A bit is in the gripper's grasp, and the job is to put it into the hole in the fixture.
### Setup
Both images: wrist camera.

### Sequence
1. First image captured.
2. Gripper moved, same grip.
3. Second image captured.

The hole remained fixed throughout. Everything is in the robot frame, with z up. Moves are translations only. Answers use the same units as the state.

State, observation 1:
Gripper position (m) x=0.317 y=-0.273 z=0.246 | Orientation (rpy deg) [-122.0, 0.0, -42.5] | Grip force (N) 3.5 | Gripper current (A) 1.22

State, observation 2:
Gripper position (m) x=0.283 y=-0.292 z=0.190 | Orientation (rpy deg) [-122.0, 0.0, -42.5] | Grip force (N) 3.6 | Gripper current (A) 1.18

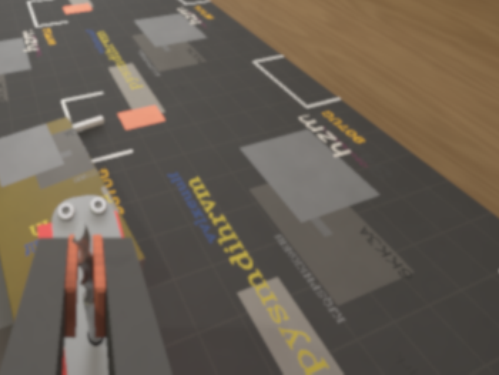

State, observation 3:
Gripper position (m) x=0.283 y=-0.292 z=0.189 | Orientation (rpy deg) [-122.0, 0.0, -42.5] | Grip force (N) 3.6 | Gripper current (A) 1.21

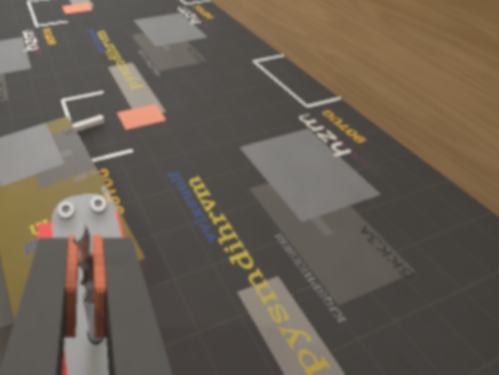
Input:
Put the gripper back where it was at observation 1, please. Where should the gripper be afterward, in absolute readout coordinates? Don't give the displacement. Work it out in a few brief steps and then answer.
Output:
Now at x=0.283 y=-0.292 z=0.189
Move by x=0.034 y=0.019 z=0.057
x: 0.283 + 0.034 = 0.317
y: -0.292 + 0.019 = -0.273
z: 0.189 + 0.057 = 0.246
Final answer: x=0.317 y=-0.273 z=0.246
